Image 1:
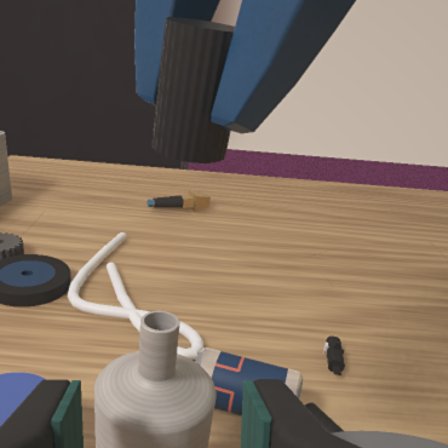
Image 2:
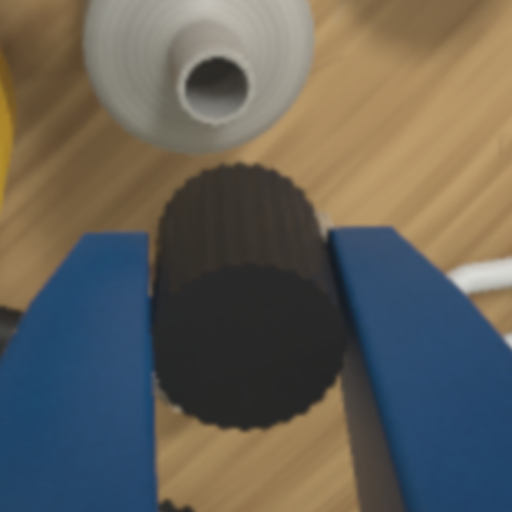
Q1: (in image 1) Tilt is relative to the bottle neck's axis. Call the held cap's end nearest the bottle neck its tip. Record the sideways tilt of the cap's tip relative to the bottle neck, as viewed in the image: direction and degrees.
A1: Left, 4°
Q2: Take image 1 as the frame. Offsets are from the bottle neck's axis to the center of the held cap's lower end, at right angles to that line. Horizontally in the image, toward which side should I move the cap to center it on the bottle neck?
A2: The left.
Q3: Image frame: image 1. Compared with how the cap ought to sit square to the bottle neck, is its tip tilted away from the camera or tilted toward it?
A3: Away from the camera
